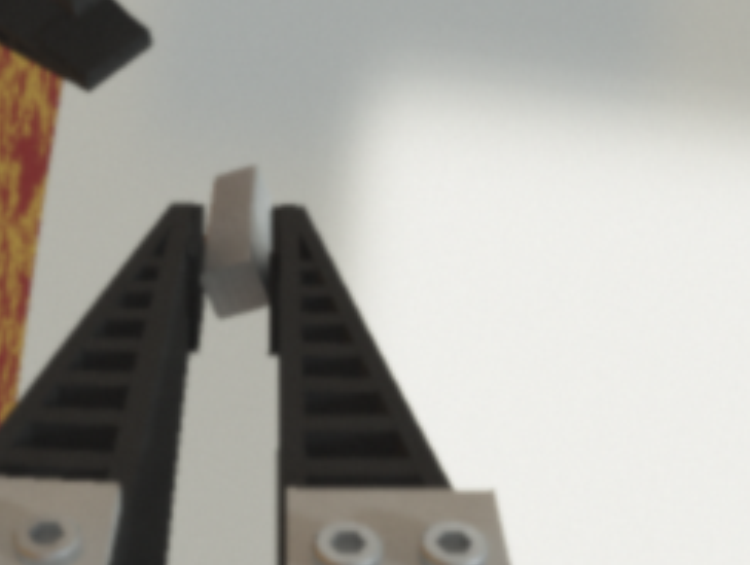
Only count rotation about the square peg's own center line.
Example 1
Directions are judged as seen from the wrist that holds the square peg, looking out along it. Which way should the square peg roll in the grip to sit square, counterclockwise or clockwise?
Clockwise
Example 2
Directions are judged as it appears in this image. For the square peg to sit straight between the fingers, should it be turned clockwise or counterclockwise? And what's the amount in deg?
20 deg clockwise
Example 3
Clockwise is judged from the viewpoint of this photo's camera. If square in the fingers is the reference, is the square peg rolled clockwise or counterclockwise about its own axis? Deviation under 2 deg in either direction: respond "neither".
Counterclockwise
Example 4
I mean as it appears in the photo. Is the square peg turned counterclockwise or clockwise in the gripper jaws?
Counterclockwise
